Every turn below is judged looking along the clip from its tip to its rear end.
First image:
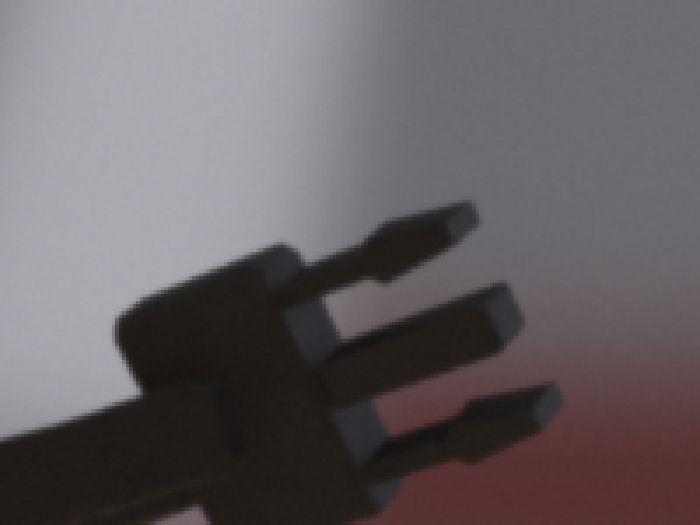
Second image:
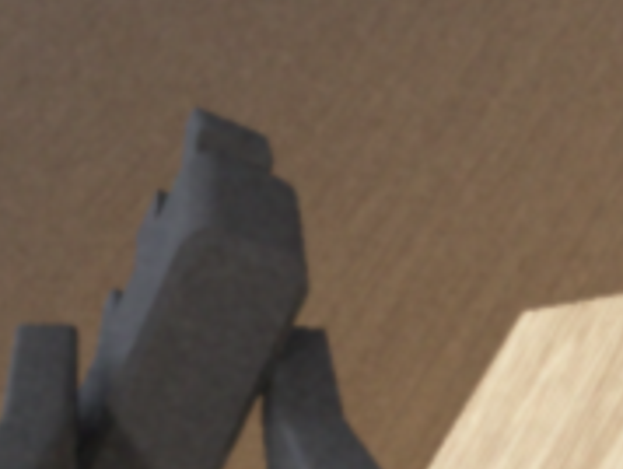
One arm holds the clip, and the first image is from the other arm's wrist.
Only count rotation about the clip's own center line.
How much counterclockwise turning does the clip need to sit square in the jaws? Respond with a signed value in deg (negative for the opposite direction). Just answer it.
-22
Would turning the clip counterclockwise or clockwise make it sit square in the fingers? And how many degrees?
clockwise, 22°
